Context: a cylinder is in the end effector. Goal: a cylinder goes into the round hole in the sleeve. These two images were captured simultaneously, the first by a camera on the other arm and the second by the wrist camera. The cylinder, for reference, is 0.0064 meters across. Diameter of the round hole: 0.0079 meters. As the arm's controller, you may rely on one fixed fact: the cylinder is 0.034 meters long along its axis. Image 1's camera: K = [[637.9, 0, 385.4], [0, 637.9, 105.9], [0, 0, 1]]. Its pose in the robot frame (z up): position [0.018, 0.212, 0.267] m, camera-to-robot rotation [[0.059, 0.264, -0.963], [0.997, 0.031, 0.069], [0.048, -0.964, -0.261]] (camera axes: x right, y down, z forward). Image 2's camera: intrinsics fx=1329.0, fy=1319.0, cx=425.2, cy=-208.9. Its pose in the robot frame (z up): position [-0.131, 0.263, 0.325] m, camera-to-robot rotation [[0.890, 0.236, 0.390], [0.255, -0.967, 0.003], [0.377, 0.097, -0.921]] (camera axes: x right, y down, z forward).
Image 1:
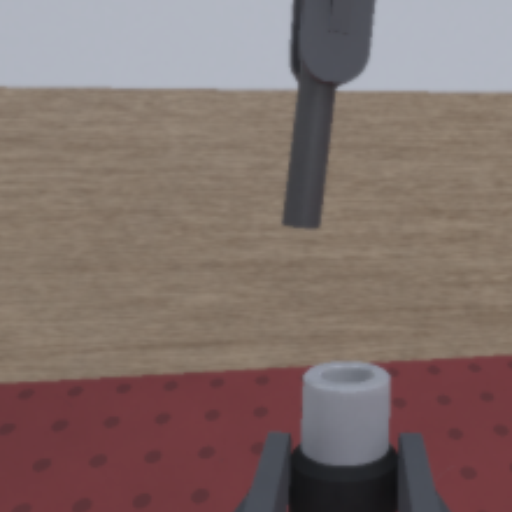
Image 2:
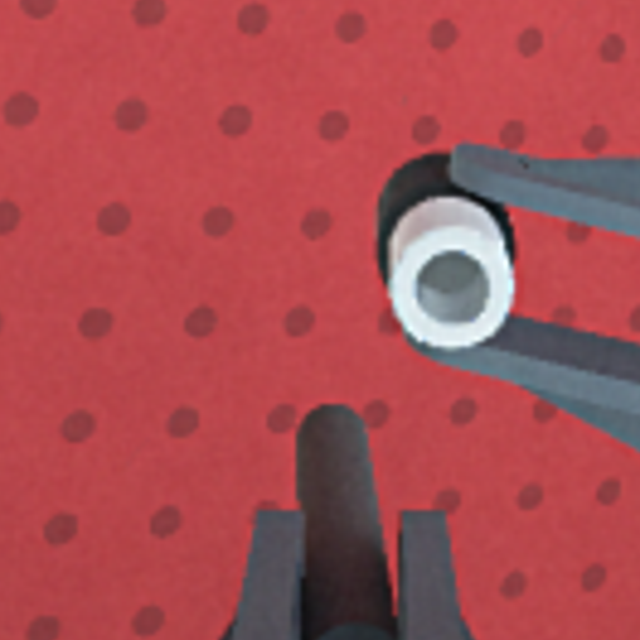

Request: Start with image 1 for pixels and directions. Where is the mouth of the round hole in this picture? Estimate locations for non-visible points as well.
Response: [347, 373]
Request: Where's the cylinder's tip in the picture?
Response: [301, 225]
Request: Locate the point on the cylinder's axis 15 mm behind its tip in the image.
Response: [311, 135]
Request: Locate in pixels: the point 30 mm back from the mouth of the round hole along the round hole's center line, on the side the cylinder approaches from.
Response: [353, 169]
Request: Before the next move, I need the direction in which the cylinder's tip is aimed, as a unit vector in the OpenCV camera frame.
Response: [-0.11, 0.99, -0.05]
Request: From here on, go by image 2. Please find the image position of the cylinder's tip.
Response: [331, 439]
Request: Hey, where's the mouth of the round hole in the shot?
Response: [452, 288]
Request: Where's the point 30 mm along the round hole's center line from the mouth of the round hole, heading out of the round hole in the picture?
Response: [474, 430]
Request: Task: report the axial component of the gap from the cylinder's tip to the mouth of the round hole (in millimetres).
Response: 20.6
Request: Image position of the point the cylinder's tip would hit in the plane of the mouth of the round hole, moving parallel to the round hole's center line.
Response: [337, 341]
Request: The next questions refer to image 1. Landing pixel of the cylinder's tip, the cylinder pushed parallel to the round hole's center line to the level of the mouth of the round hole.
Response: [296, 353]
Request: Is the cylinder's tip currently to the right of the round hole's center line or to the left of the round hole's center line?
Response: Left
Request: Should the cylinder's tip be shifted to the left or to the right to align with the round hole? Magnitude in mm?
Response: 7.9 mm right
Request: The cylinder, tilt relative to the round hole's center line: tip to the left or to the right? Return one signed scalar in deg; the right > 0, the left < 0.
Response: -4.7
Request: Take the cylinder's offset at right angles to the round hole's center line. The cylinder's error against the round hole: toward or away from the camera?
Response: Away
